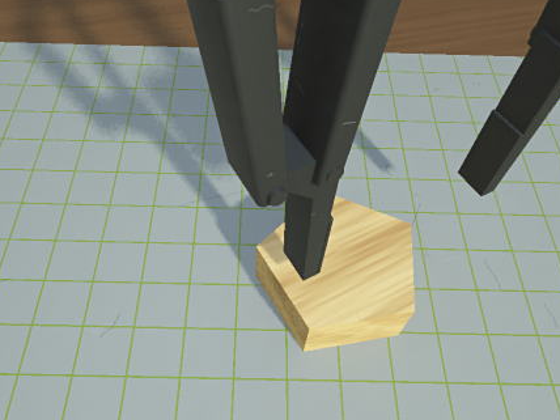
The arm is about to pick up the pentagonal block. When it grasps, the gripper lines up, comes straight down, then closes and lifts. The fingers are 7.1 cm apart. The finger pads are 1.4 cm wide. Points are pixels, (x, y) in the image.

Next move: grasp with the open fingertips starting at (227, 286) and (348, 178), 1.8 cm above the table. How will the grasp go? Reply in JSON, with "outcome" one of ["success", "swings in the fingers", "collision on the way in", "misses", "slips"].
{"outcome": "success"}
